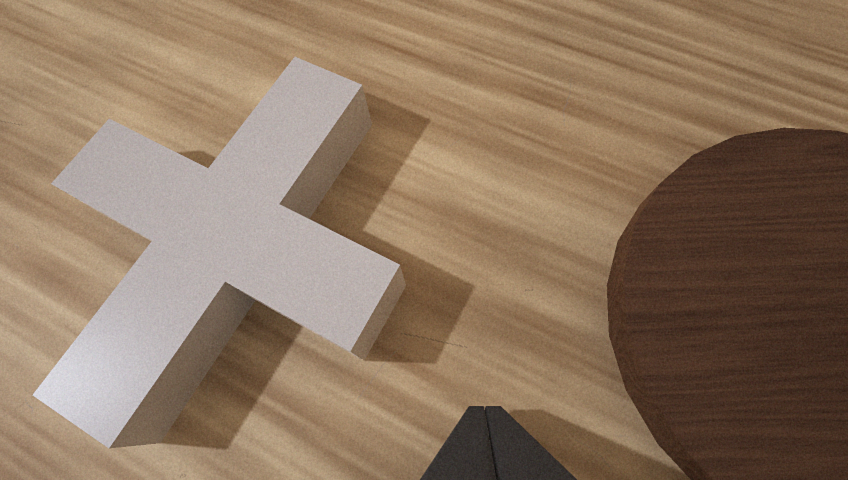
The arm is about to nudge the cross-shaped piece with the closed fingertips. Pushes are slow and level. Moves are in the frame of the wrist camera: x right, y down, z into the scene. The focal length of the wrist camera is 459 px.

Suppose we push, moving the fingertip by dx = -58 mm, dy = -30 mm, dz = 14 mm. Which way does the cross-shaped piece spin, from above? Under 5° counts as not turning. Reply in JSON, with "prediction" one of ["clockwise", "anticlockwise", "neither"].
{"prediction": "clockwise"}

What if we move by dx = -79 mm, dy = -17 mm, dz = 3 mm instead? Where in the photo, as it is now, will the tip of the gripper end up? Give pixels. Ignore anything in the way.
[179, 363]

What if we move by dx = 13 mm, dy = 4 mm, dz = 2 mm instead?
[532, 444]
